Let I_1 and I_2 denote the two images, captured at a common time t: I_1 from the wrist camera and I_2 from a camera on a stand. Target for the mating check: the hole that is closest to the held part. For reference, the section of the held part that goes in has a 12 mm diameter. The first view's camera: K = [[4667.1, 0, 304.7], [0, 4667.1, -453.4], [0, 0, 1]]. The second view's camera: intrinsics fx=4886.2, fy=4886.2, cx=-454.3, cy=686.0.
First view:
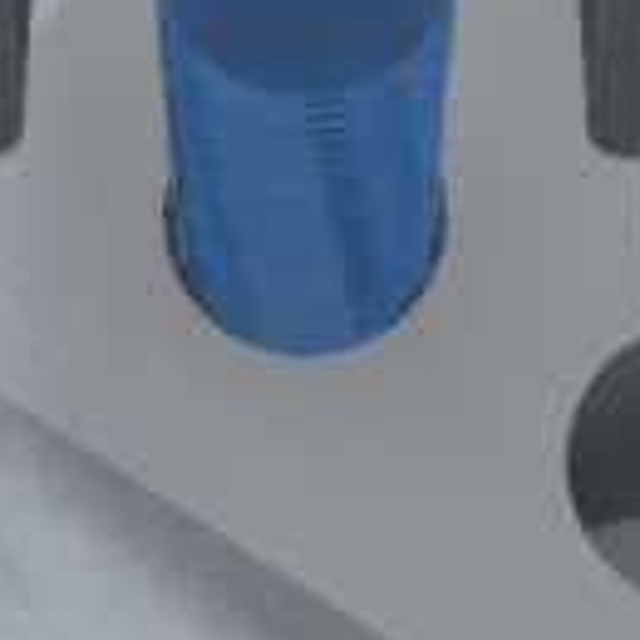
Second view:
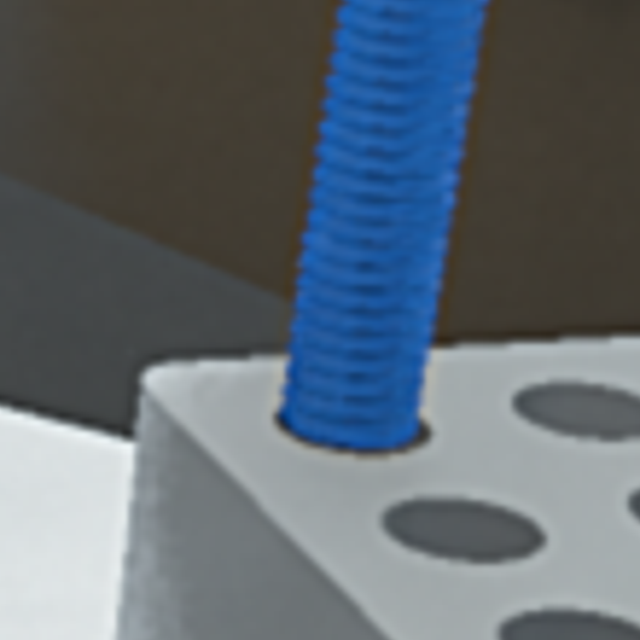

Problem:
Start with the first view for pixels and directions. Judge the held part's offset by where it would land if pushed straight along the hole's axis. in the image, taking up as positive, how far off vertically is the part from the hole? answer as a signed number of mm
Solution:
-1 mm
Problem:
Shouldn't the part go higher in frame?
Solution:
Yes
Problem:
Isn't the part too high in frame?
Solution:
No
